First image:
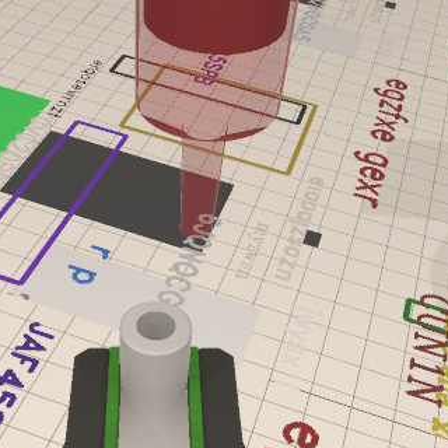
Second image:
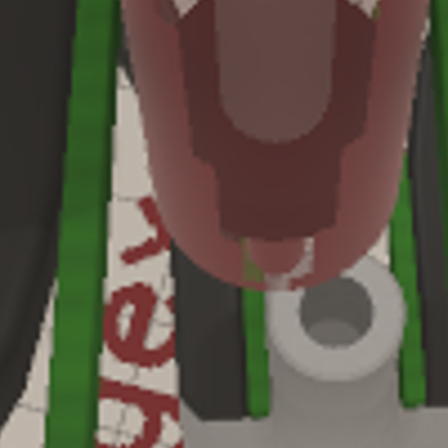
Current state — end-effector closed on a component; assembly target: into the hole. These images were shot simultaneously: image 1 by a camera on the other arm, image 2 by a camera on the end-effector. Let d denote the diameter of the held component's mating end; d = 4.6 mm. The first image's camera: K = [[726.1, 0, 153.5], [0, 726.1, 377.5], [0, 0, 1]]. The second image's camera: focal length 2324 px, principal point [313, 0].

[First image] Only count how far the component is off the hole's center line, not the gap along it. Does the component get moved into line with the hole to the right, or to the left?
left

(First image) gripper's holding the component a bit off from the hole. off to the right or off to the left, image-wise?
to the right
